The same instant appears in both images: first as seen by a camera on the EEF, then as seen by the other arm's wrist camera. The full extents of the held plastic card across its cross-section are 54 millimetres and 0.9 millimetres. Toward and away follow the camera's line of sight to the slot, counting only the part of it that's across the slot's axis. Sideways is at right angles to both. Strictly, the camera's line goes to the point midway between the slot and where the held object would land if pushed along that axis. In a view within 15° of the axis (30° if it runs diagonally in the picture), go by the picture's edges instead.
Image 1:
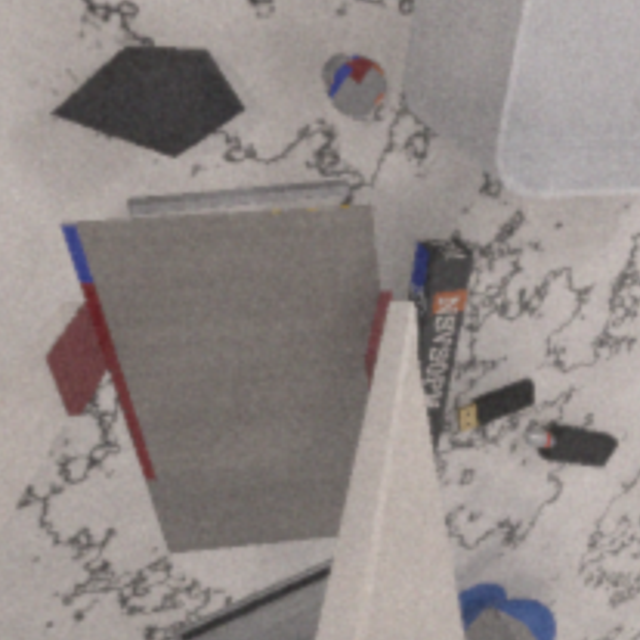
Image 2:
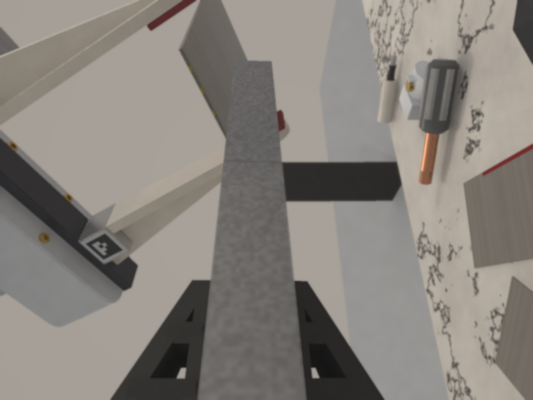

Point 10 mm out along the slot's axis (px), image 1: (287, 559)
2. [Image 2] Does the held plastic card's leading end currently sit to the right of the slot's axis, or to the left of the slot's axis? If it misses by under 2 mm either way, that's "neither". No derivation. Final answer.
Left
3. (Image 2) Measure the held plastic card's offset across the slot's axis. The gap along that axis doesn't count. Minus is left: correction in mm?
5.4 mm
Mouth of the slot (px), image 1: (293, 585)
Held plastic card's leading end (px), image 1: (288, 540)
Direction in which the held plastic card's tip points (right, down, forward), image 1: [-0.01, 0.81, 0.58]
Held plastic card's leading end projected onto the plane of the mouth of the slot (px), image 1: (301, 600)
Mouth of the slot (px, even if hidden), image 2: (250, 194)
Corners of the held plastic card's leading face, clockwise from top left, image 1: (176, 551), (398, 528), (398, 531), (175, 554)
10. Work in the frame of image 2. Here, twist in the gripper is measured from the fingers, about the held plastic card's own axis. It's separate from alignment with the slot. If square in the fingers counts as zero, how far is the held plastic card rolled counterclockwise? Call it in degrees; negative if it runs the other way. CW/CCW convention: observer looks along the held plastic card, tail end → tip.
8
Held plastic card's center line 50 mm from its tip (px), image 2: (236, 75)
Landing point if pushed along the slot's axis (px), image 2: (226, 193)
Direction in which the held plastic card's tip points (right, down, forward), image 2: [0.02, 0.60, -0.80]
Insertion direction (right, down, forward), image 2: [0.02, 0.59, -0.81]
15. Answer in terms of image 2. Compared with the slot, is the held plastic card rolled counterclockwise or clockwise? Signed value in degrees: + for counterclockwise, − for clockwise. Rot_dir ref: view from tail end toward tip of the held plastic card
-24
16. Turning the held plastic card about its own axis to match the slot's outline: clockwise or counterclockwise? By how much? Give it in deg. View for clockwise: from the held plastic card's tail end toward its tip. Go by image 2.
Counterclockwise, 24°
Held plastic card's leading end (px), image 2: (230, 145)
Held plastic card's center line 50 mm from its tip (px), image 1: (253, 372)
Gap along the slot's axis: 0.0218 m
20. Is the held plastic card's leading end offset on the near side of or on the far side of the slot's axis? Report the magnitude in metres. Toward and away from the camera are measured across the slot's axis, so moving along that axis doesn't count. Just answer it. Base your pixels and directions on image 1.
Near side, 0.0052 m
